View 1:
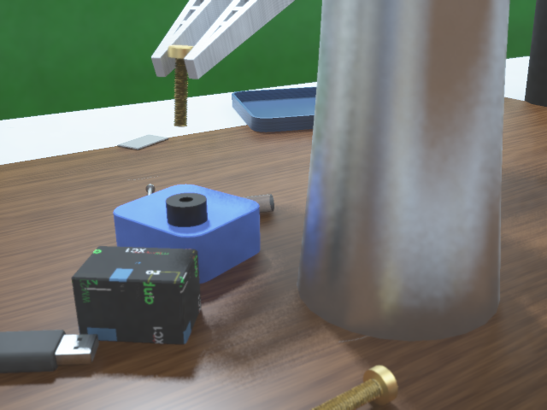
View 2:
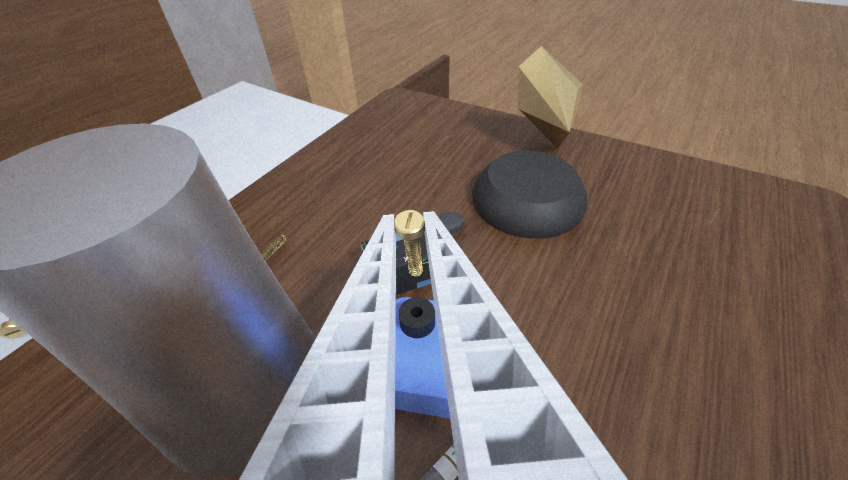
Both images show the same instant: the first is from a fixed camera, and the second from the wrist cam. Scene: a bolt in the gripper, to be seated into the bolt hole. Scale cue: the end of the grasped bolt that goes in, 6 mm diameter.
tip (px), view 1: (180, 126)
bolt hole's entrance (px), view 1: (186, 199)
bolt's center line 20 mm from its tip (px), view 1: (181, 78)
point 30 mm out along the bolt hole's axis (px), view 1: (181, 133)
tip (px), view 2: (415, 271)
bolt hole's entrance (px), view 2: (416, 312)
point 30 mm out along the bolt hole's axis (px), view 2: (413, 273)
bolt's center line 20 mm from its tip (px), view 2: (411, 242)
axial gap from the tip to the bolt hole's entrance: 32.6 mm
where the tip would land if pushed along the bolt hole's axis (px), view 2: (419, 313)
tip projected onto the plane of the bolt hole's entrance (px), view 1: (185, 198)

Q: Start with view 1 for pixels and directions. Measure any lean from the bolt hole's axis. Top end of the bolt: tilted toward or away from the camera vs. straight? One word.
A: away

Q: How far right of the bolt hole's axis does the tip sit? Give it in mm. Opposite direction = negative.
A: -0.3

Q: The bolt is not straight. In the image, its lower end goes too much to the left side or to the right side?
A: left

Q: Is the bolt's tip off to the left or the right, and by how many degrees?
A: The left, 5°

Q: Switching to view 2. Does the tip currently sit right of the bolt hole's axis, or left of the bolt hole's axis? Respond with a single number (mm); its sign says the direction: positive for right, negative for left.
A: 1.1

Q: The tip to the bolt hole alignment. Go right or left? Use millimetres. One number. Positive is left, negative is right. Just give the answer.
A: 1.1
